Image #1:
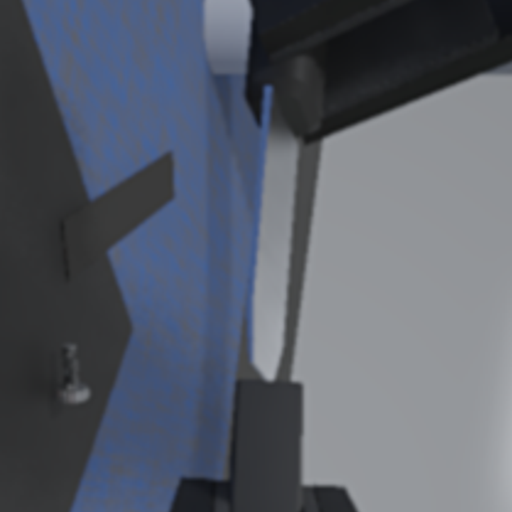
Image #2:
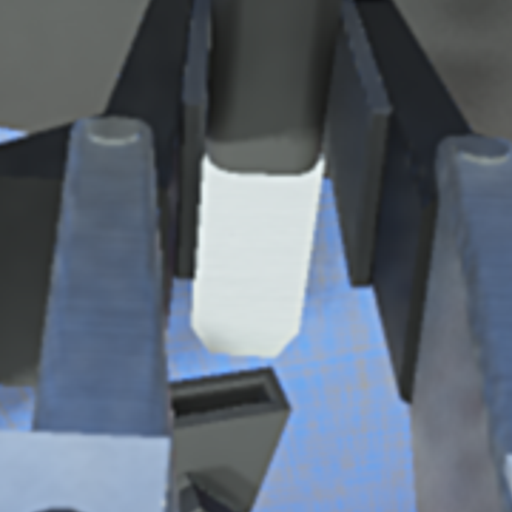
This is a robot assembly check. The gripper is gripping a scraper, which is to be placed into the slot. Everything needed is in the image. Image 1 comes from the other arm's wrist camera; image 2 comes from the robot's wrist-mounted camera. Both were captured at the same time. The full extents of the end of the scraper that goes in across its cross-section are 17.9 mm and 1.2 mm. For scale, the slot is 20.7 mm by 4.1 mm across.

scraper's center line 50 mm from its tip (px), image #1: (282, 111)
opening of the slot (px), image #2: (214, 397)
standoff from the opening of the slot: 10.7 mm
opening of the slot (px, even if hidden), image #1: (263, 421)
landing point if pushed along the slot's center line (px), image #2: (229, 392)
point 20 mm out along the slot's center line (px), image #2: (239, 322)

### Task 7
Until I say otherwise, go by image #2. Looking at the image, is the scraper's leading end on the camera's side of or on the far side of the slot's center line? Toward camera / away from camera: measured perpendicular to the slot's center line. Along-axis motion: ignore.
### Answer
far side

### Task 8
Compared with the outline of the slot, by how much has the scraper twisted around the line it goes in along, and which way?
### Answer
Clockwise, 20°.

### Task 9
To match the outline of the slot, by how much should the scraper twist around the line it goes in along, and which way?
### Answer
Anticlockwise, 20°.
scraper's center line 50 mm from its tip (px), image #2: (262, 147)

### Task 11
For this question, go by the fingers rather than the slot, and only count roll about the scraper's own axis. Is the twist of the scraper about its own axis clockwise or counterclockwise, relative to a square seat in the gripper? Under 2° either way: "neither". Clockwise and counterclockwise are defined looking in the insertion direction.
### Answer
neither

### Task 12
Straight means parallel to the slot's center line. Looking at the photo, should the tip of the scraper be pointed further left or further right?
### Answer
It should be pointed further left.

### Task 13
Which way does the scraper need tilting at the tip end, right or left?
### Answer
Left
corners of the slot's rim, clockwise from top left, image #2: (156, 396), (264, 380), (272, 398), (162, 416)
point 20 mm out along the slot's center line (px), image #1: (267, 317)
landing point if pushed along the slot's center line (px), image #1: (259, 429)

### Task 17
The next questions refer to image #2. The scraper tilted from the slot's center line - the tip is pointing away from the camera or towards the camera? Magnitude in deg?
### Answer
away, 8°

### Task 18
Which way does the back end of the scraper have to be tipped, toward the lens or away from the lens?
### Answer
Away from the lens
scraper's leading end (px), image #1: (261, 373)
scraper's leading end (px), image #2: (242, 353)

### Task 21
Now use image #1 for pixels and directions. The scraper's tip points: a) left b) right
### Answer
a

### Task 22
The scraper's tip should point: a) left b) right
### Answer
b
